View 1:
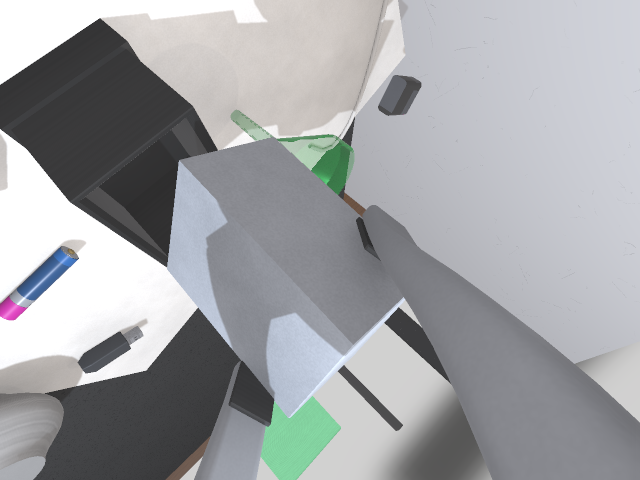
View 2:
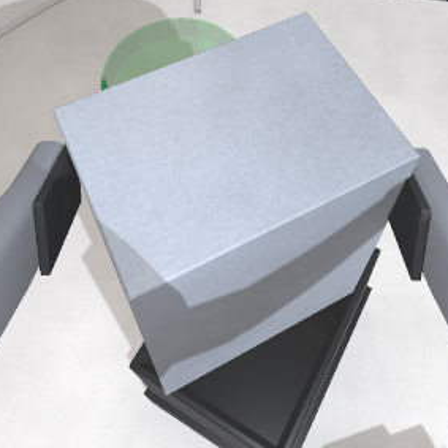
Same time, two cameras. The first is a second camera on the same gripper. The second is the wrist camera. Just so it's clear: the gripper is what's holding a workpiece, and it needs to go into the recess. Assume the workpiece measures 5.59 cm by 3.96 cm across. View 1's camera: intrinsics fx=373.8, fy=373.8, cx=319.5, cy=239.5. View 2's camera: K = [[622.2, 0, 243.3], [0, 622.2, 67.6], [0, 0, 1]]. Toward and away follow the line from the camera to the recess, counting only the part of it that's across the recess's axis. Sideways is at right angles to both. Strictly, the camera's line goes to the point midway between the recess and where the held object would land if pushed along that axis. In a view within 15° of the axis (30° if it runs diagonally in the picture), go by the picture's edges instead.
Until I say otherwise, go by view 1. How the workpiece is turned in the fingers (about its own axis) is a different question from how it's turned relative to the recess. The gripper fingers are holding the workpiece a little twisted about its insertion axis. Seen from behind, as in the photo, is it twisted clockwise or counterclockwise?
Counterclockwise
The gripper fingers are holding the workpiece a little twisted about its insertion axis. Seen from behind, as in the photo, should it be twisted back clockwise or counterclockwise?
Clockwise
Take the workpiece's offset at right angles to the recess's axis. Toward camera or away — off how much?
0.7 mm away from the camera.
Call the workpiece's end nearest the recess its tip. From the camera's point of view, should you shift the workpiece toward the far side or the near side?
The near side
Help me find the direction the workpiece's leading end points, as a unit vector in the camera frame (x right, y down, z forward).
[-0.68, -0.67, 0.29]
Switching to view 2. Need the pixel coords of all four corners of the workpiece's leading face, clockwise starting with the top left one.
(110, 257), (281, 177), (353, 292), (166, 396)
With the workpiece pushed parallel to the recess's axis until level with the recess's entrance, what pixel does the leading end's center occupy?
(232, 288)
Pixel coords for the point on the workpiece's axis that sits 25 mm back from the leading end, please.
(230, 239)
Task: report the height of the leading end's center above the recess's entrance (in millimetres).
12.7
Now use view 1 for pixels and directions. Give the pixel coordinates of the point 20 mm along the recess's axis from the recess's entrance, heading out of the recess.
(210, 232)
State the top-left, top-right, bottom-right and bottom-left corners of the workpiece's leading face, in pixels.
(178, 159), (272, 136), (242, 233), (166, 268)
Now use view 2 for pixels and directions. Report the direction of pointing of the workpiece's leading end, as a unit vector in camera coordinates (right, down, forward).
[-0.02, 0.61, 0.79]
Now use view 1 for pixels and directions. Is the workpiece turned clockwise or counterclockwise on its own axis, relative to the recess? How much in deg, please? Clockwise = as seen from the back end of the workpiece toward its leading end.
33 degrees clockwise
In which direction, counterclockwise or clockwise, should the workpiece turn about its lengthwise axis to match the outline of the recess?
Counterclockwise
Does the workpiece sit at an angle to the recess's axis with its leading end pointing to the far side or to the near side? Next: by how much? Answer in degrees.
3 degrees to the near side
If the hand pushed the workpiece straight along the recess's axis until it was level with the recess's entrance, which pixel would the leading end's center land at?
(198, 186)
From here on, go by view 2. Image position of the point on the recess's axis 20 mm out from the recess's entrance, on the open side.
(259, 284)
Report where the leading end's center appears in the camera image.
(230, 274)
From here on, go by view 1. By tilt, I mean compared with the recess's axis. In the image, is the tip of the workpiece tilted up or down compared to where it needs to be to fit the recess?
up
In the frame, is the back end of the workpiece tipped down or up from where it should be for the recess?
down
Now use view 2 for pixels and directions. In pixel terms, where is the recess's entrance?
(260, 305)
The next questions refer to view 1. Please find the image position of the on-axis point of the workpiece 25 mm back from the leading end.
(258, 248)
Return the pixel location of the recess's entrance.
(179, 201)
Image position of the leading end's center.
(217, 204)
